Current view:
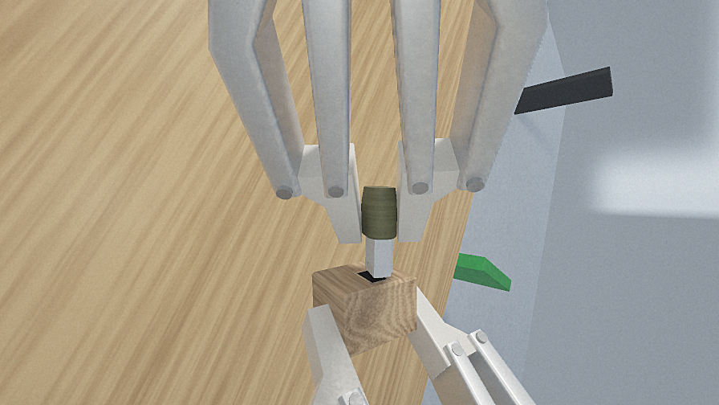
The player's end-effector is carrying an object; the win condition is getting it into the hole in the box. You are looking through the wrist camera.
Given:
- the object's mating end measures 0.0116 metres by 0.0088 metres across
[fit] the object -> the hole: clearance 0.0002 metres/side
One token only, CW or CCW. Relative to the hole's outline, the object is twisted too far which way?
CW
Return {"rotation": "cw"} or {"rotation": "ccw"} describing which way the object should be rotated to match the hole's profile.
{"rotation": "ccw"}
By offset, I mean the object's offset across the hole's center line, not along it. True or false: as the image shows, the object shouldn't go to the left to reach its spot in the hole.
False
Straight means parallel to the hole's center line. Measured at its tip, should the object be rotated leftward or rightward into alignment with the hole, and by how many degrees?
Rightward, 2°
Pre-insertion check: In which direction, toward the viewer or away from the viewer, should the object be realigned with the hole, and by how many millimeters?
Away from the viewer, 3.5 mm
